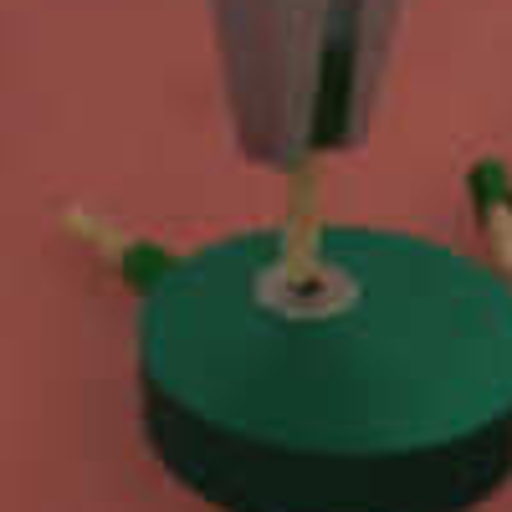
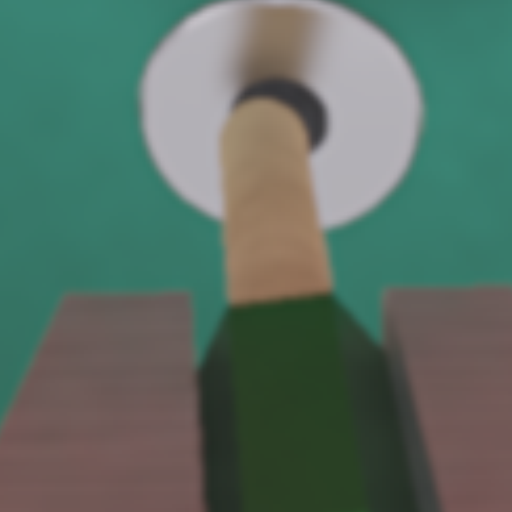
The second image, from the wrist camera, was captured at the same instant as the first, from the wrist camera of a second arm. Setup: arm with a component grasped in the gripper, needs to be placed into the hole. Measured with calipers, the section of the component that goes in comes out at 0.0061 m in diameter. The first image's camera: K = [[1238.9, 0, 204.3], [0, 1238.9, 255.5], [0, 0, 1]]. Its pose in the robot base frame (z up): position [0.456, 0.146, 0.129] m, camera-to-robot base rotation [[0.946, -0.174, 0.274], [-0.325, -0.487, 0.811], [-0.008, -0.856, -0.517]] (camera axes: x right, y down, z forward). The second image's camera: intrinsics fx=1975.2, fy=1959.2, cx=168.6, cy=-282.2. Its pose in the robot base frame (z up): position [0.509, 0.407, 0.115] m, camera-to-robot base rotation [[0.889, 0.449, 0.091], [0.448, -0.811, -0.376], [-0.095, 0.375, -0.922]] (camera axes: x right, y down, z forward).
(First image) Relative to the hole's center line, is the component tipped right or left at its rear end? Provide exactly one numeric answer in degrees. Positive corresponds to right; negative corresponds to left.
0
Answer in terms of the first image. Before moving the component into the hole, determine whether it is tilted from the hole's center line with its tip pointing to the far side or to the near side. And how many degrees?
near side, 8°
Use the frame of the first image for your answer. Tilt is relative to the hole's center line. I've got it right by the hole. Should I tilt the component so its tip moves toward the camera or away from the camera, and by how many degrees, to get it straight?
Tip away from the camera, 8°
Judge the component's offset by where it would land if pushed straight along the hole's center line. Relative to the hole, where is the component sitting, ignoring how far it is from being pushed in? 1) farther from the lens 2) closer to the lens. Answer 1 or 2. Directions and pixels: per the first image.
2
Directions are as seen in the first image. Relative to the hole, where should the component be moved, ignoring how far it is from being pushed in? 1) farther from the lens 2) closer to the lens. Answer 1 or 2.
1
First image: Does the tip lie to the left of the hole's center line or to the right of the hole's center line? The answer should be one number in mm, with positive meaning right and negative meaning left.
-1.3
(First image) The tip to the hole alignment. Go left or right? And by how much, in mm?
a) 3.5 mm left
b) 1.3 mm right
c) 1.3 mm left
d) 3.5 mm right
b
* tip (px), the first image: [299, 281]
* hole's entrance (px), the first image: [305, 286]
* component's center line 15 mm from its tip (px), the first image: [301, 210]
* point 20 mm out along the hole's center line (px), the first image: [309, 197]
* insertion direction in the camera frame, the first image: [0.01, 0.86, 0.52]
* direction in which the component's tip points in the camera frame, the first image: [-0.01, 0.92, 0.39]
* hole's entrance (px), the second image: [279, 120]
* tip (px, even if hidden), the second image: [259, 123]
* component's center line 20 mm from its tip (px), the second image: [279, 285]
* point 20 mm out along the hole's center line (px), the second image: [264, 304]
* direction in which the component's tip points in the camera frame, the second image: [-0.02, -0.29, 0.96]
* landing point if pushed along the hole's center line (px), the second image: [260, 112]
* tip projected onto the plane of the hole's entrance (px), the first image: [298, 287]
